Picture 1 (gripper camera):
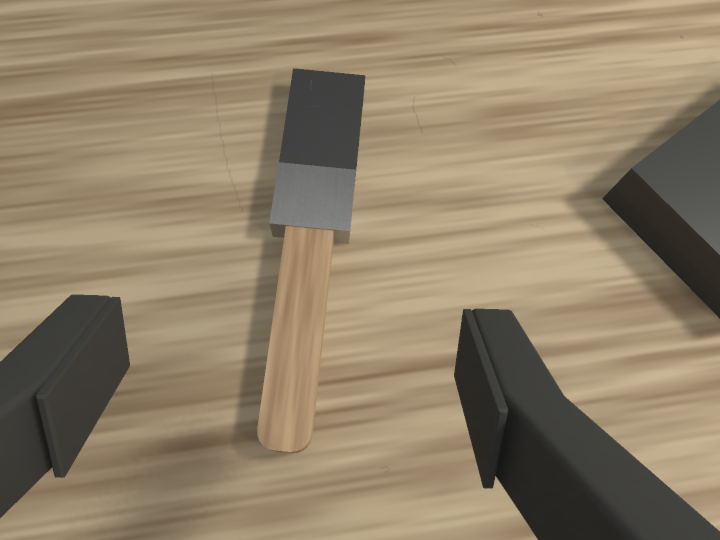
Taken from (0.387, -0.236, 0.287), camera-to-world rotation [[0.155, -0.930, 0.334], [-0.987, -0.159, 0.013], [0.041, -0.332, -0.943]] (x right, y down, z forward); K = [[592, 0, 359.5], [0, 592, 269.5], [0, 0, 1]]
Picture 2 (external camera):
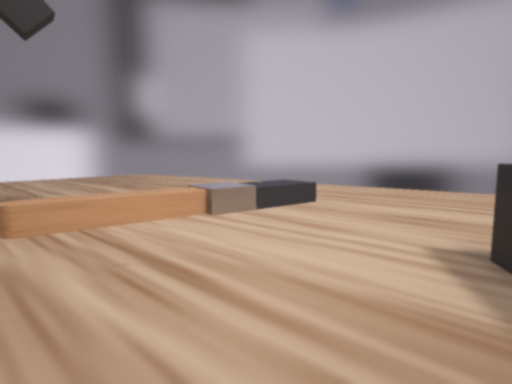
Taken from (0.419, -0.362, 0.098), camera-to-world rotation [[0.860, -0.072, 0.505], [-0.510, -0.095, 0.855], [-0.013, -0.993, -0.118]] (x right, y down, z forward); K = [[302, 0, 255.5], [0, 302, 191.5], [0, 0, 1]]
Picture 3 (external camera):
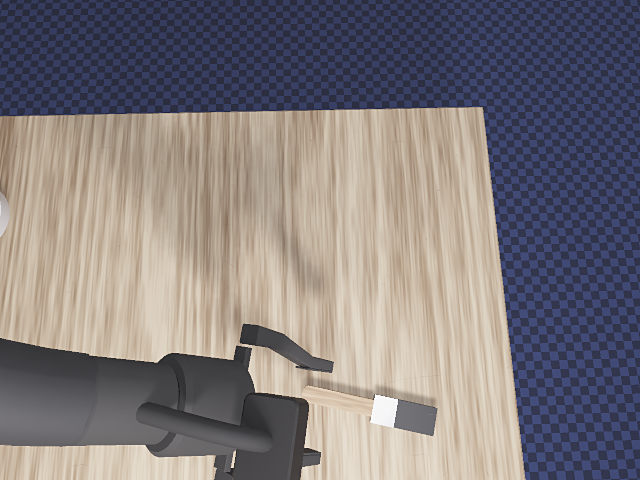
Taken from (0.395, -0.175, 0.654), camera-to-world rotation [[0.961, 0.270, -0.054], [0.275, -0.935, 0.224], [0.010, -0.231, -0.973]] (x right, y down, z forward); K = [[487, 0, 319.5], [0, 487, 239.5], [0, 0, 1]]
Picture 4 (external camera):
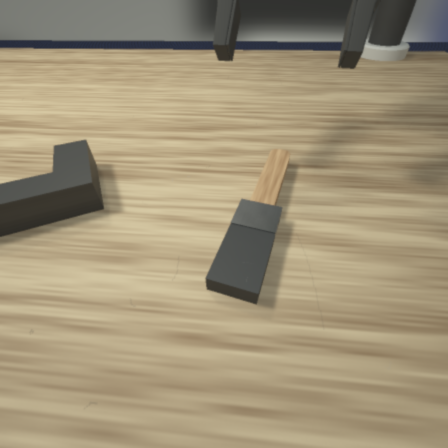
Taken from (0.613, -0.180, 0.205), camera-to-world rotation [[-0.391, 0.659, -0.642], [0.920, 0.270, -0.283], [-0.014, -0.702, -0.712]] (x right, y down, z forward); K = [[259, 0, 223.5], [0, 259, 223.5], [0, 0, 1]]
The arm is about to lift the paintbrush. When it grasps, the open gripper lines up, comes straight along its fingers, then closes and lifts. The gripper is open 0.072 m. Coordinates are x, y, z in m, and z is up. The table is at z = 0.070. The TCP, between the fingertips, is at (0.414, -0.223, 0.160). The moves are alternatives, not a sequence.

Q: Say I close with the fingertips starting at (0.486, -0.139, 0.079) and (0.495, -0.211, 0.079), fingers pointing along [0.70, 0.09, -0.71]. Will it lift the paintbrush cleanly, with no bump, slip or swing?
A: No.

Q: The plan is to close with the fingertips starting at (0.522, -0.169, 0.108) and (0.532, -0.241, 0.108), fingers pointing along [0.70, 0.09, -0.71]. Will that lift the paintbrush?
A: No.

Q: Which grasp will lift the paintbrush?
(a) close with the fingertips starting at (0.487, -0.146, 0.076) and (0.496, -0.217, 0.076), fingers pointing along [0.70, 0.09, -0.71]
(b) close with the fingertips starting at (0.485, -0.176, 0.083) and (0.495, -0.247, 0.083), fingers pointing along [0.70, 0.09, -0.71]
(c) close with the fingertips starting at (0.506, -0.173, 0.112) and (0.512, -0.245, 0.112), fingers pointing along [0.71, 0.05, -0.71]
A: (b)

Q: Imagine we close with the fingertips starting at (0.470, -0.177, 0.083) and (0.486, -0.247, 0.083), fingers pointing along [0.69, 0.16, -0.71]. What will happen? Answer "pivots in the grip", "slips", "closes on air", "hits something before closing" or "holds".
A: holds

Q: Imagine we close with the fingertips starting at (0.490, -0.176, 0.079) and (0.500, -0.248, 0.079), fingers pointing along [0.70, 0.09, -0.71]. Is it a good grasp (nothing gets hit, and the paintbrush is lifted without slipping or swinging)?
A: Yes.
